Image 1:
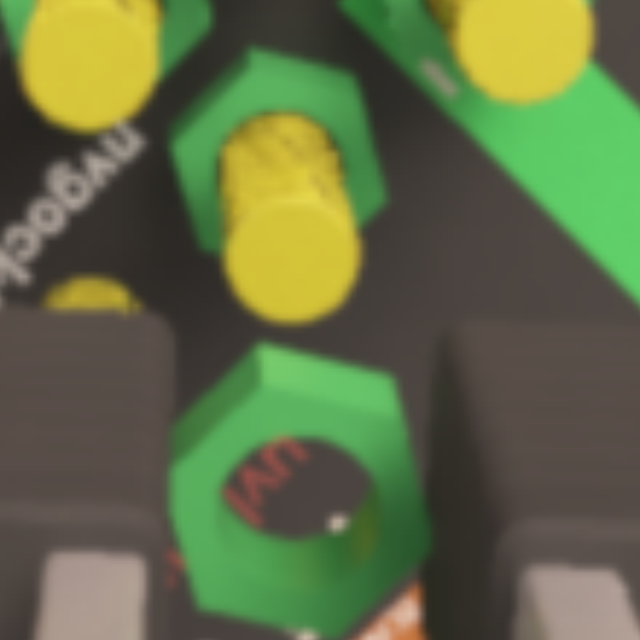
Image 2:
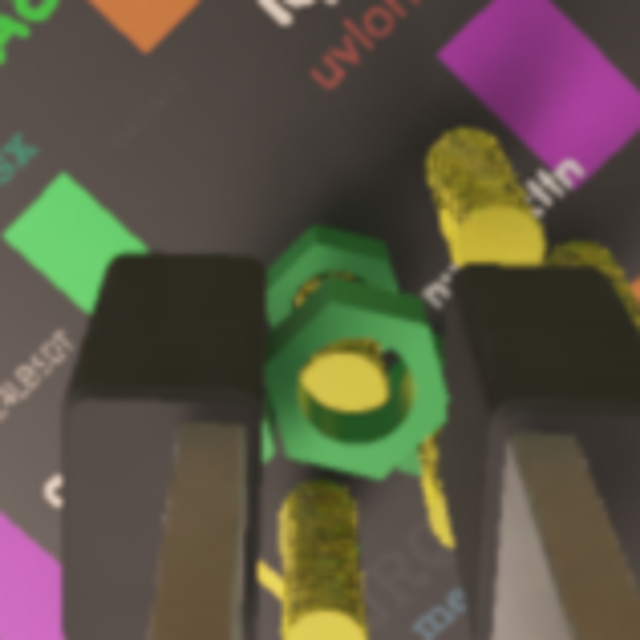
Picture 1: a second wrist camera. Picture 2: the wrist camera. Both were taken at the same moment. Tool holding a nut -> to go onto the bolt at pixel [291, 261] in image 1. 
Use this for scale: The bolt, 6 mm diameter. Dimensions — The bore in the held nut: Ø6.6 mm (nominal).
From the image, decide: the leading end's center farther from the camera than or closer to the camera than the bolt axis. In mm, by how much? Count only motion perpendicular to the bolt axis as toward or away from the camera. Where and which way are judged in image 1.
Farther, 5.9 mm
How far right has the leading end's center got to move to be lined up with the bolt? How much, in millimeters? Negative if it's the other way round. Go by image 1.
1.0
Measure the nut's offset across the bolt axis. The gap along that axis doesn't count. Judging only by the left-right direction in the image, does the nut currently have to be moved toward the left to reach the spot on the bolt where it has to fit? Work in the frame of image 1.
No
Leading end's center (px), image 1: (293, 466)
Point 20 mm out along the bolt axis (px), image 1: (313, 417)
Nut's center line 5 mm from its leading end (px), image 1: (299, 512)
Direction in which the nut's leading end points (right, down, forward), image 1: [0.02, -0.27, 0.96]
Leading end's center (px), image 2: (352, 359)
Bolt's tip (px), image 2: (342, 392)
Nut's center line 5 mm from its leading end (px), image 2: (356, 391)
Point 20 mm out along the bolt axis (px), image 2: (355, 531)
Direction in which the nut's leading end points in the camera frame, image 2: [0.02, -0.27, 0.96]
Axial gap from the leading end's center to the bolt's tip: 9.5 mm
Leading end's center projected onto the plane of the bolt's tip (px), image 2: (346, 306)
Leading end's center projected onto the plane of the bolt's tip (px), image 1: (285, 389)
